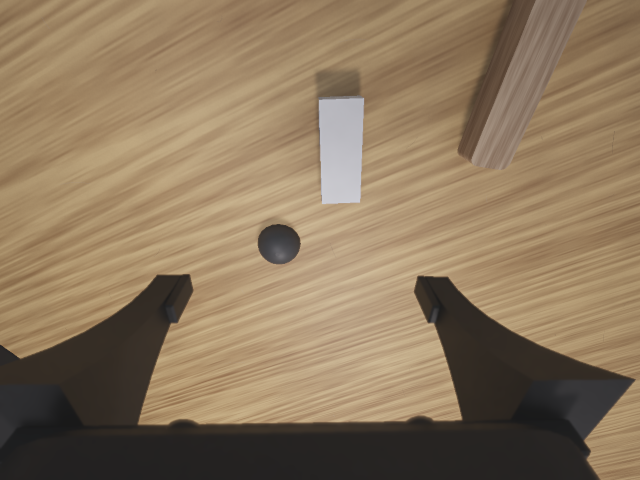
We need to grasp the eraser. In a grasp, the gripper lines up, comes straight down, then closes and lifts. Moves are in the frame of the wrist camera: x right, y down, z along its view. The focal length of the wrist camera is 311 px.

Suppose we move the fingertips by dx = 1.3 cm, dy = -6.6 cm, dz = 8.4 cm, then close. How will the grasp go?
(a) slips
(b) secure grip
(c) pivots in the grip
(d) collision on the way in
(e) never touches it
b

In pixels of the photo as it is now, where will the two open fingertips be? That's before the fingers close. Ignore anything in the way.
[276, 145] and [394, 148]

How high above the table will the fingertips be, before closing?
0.7 cm

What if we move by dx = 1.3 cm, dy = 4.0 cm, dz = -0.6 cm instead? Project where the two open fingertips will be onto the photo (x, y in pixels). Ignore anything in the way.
[231, 428] and [467, 424]

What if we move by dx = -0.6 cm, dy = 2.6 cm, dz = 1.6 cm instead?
[194, 349] and [384, 349]

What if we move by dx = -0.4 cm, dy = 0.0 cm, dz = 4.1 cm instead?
[222, 269] and [378, 270]

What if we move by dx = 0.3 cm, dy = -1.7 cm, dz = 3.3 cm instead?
[233, 229] and [398, 231]

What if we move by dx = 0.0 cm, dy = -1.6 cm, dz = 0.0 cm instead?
[192, 229] and [415, 232]

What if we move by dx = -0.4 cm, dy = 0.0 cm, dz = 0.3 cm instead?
[184, 280] and [399, 281]

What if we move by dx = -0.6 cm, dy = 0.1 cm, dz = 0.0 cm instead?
[173, 285] and [396, 286]
